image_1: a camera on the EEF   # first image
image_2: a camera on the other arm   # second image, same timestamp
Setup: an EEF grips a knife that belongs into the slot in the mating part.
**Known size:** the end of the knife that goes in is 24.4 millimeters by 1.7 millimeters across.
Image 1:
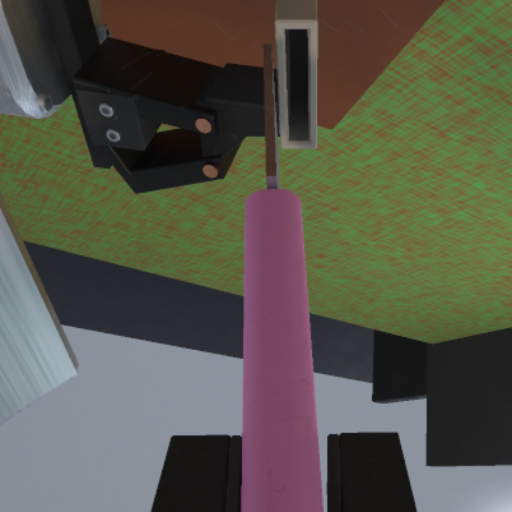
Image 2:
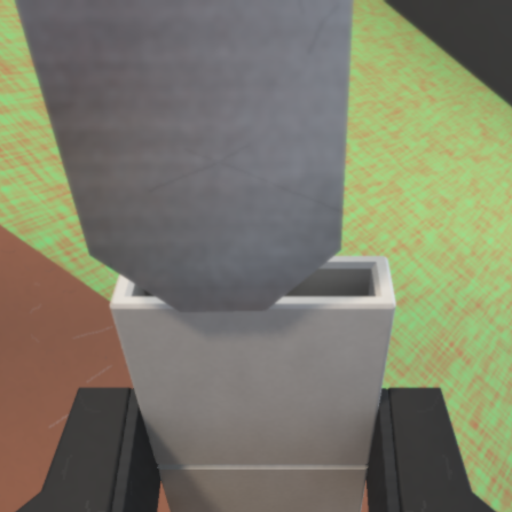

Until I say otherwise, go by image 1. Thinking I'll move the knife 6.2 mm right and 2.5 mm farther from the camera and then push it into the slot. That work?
Not yet. Tilt the knife's back end 3 deg left, pivoting on its tip. Then make that move, and push it straight in.
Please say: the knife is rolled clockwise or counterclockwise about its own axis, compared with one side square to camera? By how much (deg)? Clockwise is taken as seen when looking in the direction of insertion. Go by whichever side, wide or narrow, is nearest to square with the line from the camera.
2 deg counterclockwise
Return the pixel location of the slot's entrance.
(297, 90)
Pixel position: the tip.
(270, 80)
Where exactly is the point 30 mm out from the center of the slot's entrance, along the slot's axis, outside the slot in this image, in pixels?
(296, 170)
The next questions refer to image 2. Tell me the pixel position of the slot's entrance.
(254, 278)
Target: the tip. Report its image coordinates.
(223, 308)
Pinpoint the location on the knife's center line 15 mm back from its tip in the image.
(208, 184)
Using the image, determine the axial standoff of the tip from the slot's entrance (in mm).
1.0
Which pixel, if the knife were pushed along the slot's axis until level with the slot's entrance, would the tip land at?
(224, 315)
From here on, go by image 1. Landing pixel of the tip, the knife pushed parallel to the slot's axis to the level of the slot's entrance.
(270, 78)
